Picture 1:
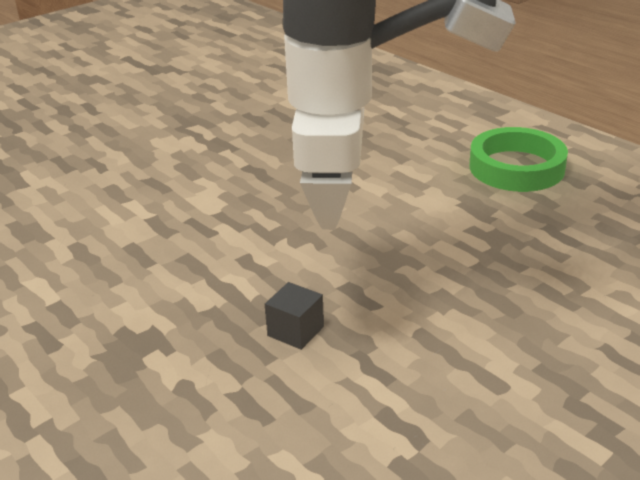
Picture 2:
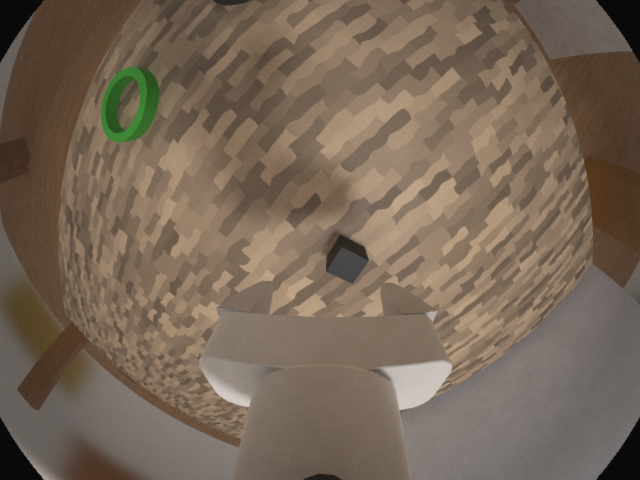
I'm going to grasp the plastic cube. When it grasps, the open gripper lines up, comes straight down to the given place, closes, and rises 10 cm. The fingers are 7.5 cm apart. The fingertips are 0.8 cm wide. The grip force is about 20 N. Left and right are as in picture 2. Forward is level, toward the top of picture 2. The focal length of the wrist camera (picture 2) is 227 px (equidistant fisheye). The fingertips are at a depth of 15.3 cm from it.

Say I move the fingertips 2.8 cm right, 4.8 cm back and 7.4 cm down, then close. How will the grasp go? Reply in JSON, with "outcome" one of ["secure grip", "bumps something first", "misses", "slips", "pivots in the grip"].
{"outcome": "misses"}

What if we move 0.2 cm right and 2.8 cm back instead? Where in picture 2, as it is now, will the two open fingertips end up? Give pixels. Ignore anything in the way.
[280, 314] and [378, 316]

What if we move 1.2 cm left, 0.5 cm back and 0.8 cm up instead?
[254, 297] and [364, 300]

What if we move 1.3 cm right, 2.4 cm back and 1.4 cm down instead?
[295, 300] and [388, 300]

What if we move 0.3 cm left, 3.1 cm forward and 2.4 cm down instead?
[272, 230] and [375, 231]
